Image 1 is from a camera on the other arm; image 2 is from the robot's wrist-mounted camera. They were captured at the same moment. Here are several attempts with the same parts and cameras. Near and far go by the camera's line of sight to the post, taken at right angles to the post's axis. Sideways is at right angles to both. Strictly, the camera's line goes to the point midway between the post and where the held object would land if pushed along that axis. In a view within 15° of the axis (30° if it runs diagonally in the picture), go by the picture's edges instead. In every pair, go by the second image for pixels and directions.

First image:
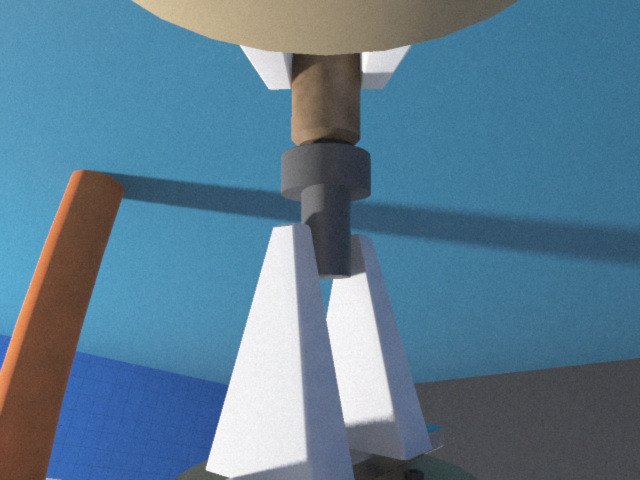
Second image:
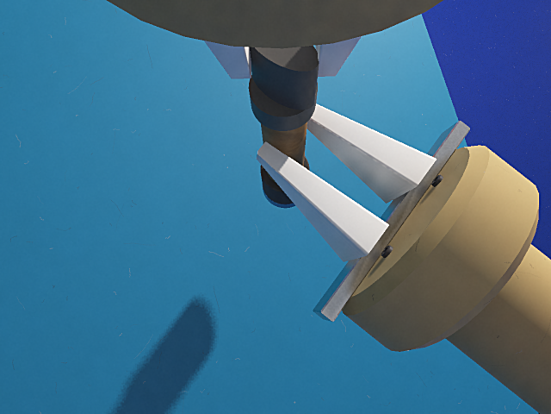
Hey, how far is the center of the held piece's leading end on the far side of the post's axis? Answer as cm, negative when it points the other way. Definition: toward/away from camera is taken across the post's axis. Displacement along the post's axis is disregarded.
0.00

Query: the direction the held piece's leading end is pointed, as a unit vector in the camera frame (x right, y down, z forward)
[0.03, 0.31, 0.95]

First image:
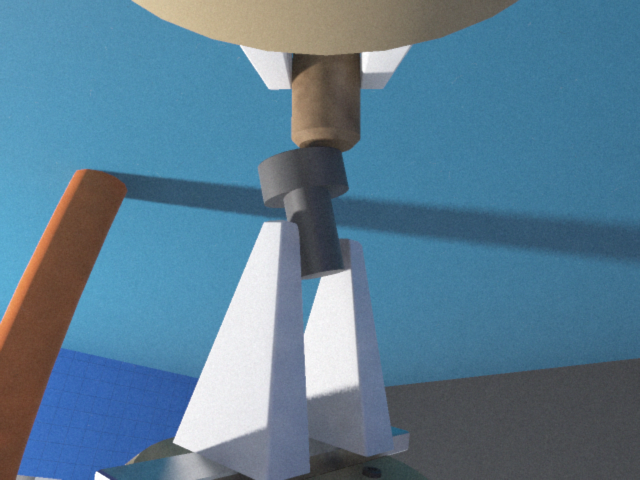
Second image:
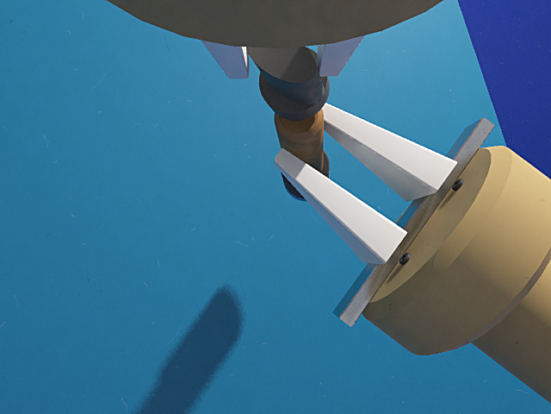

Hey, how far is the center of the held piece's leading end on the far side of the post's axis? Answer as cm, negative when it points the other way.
0.90

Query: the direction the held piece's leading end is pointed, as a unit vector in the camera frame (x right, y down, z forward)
[0.21, 0.06, 0.98]

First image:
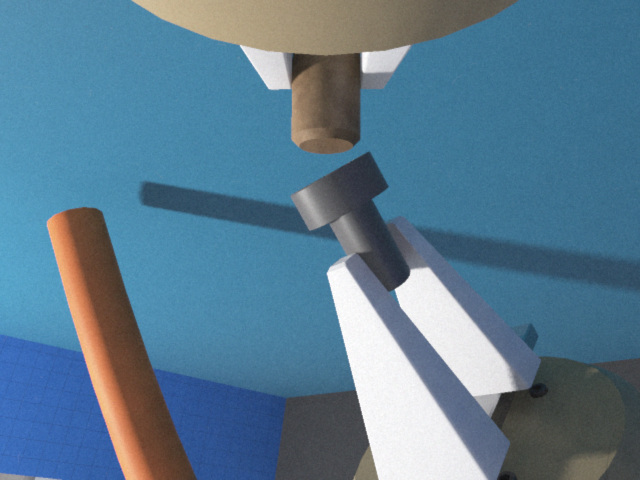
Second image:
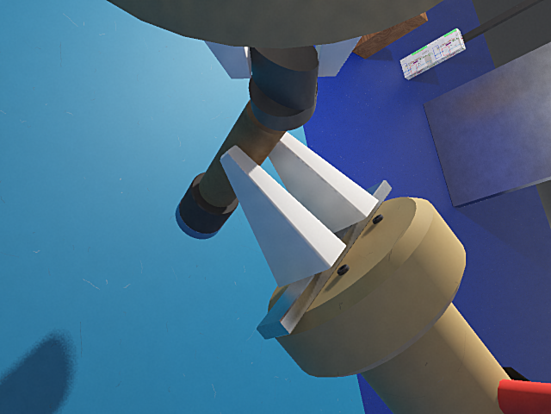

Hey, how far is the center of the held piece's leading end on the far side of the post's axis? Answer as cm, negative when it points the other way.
-0.13

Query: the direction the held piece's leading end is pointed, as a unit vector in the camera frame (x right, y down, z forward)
[0.03, 0.31, 0.95]
